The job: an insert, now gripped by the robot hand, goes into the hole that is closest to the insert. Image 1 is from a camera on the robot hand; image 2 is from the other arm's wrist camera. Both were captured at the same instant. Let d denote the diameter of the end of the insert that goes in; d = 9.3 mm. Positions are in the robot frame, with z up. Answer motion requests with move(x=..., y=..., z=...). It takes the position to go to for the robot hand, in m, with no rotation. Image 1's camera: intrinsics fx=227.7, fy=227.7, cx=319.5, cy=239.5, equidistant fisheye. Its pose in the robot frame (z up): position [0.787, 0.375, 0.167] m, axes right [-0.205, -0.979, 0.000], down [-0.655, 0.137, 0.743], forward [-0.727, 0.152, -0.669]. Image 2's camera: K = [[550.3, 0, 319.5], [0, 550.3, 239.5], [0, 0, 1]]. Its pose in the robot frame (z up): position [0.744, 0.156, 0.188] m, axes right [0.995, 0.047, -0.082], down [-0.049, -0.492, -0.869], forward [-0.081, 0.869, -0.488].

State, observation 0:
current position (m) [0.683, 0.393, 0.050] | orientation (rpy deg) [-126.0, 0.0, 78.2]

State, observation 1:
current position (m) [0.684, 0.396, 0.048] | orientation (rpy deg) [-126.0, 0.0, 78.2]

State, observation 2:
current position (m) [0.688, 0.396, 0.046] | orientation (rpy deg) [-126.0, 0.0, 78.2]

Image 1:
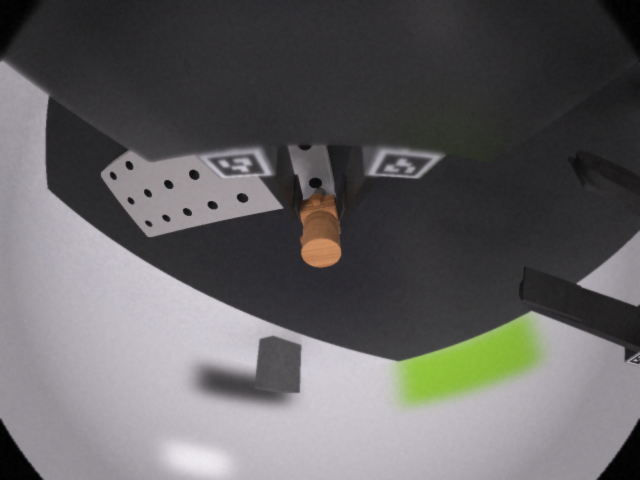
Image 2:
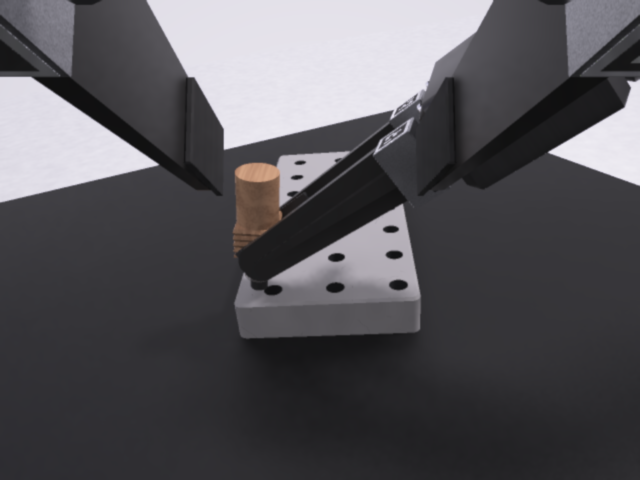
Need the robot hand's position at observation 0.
[0.683, 0.393, 0.050]
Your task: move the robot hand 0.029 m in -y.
move(x=0.688, y=0.367, z=0.046)
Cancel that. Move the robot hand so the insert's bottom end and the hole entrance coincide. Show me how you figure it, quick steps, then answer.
Now at [0.688, 0.396, 0.046]
Move by [0.007, 0.002, -0.005]
x: 0.688 + 0.007 = 0.695
y: 0.396 + 0.002 = 0.398
z: 0.046 - 0.005 = 0.041
So: move(x=0.695, y=0.398, z=0.041)
